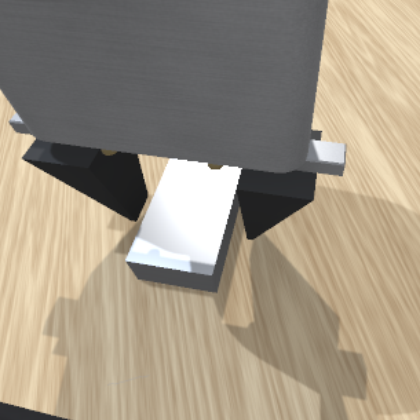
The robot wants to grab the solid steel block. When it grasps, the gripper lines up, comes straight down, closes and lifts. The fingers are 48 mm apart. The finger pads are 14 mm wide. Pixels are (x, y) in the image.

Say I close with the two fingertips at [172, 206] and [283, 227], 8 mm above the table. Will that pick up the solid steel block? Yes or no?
No
